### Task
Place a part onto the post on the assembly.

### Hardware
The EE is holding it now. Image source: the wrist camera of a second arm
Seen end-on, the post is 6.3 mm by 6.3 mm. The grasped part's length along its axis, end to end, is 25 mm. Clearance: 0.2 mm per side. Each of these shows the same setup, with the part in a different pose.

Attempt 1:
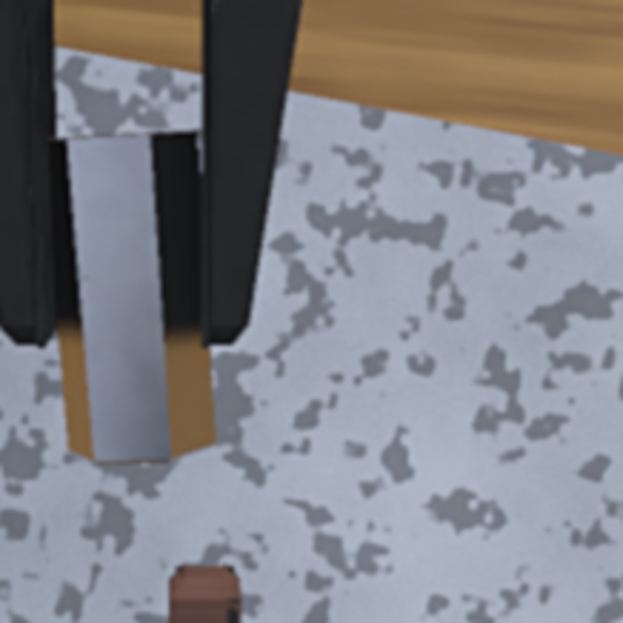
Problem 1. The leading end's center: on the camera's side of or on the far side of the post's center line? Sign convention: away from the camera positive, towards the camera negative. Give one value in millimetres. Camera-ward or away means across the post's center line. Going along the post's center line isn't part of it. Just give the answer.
0
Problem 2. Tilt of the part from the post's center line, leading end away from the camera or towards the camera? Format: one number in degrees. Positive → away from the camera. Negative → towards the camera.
0
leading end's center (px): [141, 450]
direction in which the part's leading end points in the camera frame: [0.06, 0.94, 0.34]
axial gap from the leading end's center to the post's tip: 11 mm

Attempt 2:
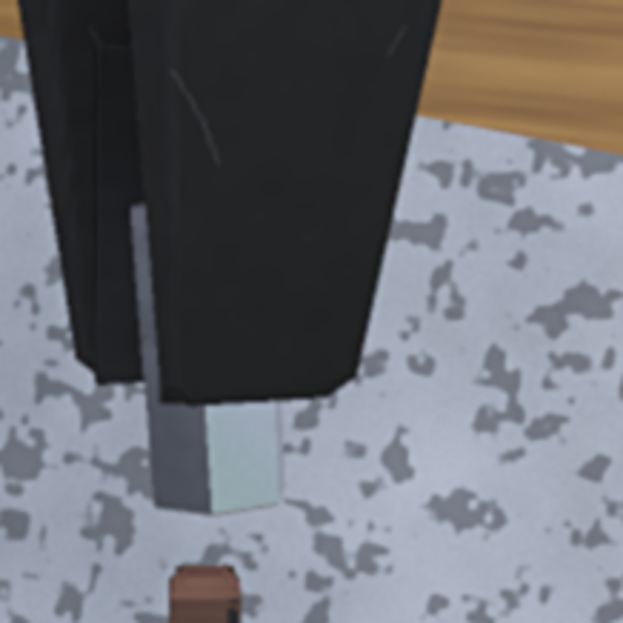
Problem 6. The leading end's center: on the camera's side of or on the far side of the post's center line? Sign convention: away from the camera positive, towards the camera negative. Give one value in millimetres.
4
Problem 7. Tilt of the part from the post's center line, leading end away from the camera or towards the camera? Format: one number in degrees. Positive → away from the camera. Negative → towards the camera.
0
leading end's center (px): [220, 499]
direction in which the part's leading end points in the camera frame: [0.06, 0.94, 0.34]
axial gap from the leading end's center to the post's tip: 5 mm

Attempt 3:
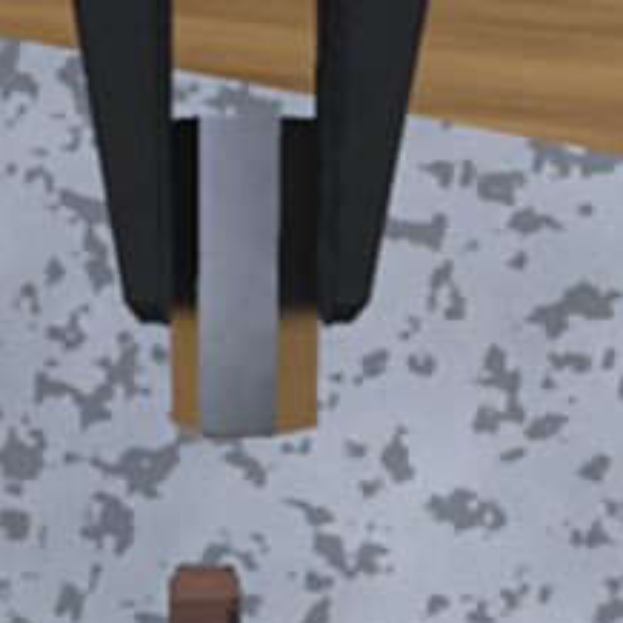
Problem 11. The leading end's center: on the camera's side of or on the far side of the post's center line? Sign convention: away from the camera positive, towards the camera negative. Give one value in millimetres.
3
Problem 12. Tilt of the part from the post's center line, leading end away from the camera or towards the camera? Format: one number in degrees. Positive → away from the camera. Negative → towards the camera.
-3
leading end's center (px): [243, 428]
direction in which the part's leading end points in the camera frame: [0.00, 0.96, 0.29]
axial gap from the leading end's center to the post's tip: 12 mm

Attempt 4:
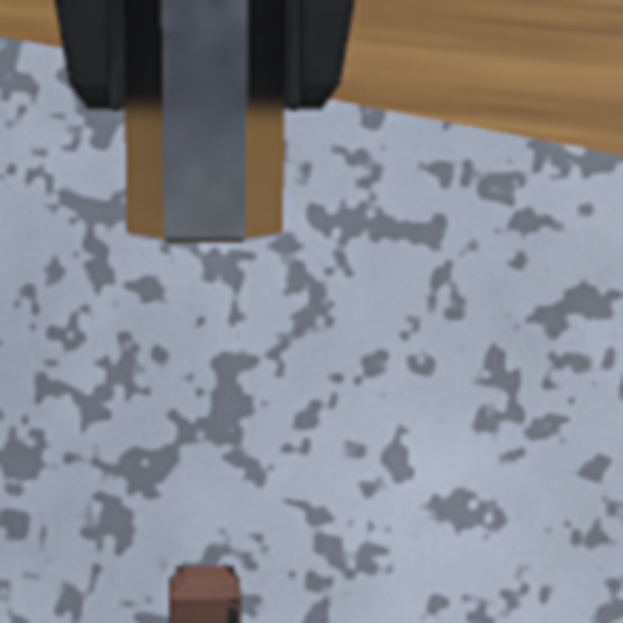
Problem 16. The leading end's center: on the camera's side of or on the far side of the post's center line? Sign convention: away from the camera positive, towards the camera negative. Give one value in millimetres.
0
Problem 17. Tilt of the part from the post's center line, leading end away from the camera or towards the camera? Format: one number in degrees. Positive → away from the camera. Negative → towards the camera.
0
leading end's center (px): [204, 236]
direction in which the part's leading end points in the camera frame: [0.00, 0.94, 0.34]
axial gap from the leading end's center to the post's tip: 28 mm

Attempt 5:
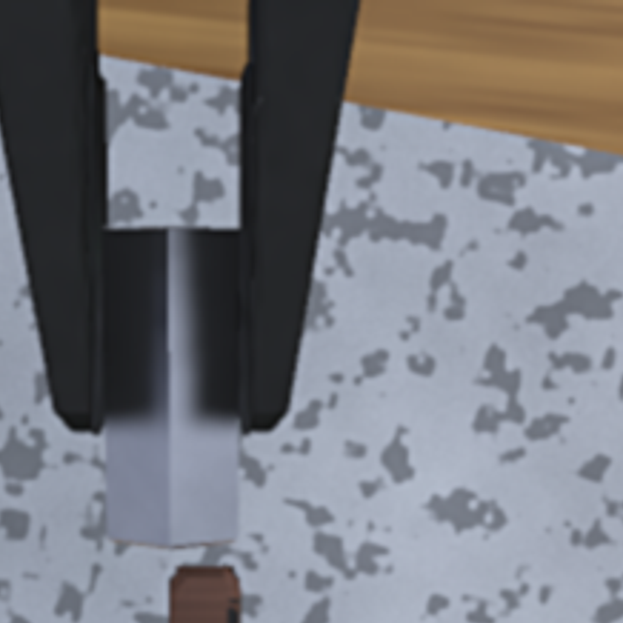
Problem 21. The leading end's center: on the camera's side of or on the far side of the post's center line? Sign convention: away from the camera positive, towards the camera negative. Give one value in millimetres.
-1
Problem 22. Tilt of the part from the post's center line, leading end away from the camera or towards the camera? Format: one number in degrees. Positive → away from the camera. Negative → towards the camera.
-3
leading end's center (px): [173, 534]
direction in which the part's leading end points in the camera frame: [0.00, 0.96, 0.29]
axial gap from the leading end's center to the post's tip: 4 mm

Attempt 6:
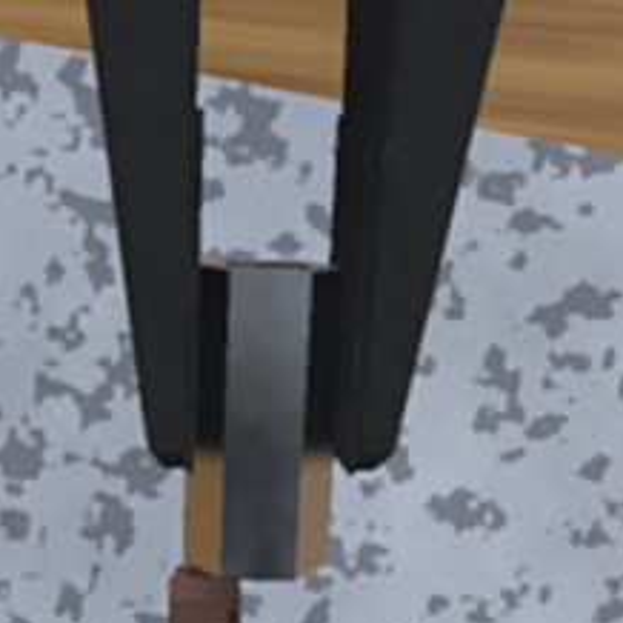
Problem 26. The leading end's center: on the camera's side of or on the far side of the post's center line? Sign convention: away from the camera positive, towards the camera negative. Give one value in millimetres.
0
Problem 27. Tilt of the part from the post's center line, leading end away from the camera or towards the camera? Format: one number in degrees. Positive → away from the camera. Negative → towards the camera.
-1
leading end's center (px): [254, 564]
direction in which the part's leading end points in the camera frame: [-0.03, 0.94, 0.33]
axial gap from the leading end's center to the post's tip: 1 mm

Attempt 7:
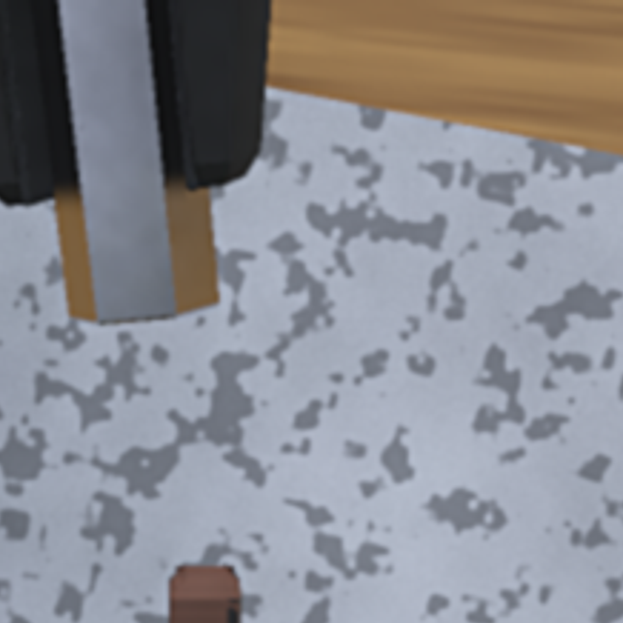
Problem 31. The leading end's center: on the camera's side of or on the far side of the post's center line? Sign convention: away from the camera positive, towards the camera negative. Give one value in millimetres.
0
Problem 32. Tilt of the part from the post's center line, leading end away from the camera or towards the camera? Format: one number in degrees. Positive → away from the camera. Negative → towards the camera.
0
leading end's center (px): [144, 313]
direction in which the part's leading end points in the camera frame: [0.10, 0.94, 0.34]
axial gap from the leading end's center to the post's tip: 22 mm

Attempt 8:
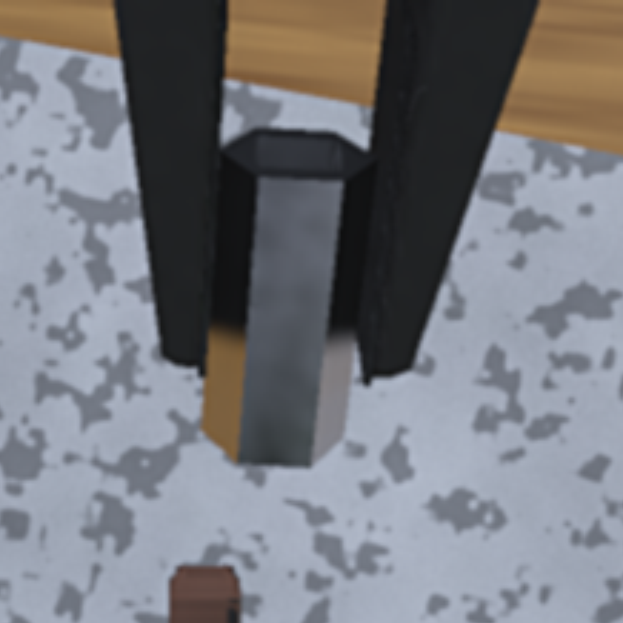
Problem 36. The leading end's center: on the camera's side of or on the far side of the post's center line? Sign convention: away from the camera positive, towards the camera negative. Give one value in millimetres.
6
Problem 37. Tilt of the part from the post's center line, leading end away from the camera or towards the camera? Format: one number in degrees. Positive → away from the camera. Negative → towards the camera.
18
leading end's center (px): [272, 437]
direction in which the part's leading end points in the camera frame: [-0.06, 0.78, 0.62]
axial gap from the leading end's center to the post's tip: 11 mm
